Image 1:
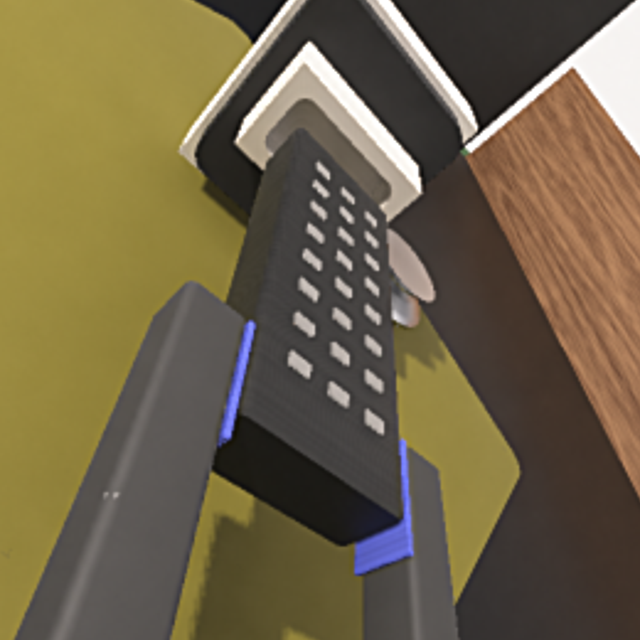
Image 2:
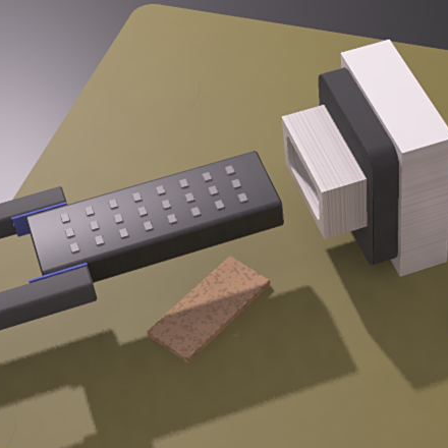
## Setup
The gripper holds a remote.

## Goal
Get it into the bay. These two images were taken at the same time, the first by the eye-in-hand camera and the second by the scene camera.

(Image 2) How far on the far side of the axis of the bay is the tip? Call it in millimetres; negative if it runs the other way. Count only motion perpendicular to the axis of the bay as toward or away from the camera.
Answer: 0.0
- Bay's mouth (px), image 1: (330, 169)
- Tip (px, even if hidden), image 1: (327, 191)
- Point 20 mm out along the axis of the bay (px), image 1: (327, 195)
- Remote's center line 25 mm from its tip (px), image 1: (324, 229)
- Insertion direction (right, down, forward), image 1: [0.08, -0.73, 0.68]
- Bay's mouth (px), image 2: (302, 177)
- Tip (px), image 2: (270, 187)
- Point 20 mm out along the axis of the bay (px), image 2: (265, 188)
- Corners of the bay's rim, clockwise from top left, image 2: (286, 132), (317, 192), (319, 223), (288, 163)
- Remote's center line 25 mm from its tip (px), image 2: (222, 201)
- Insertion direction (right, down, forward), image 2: [0.94, -0.29, 0.21]
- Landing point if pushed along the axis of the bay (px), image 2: (302, 177)
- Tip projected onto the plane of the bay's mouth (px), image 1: (330, 169)
